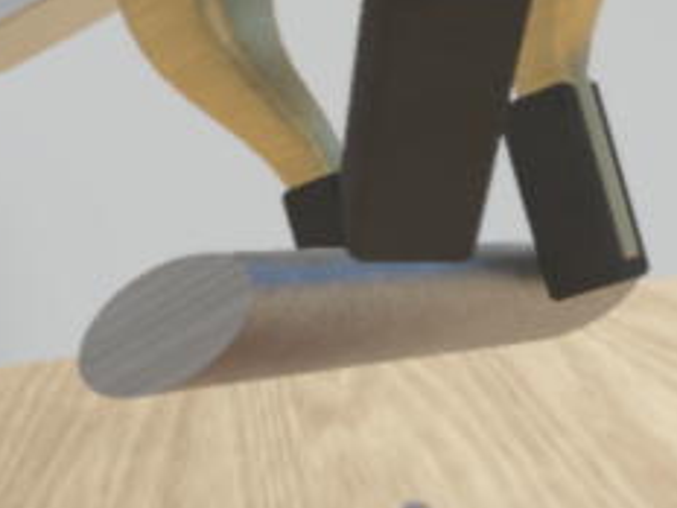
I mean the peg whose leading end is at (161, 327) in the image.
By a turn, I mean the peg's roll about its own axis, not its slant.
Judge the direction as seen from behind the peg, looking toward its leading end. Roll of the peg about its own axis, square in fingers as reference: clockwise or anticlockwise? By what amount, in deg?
Clockwise, 9°
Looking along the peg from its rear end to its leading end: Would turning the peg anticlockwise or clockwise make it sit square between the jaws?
Anticlockwise
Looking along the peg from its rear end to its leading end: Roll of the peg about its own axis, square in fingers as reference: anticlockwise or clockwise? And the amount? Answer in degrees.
Clockwise, 9°
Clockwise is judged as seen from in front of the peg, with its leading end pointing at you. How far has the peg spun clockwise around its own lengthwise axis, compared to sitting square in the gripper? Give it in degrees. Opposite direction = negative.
-9
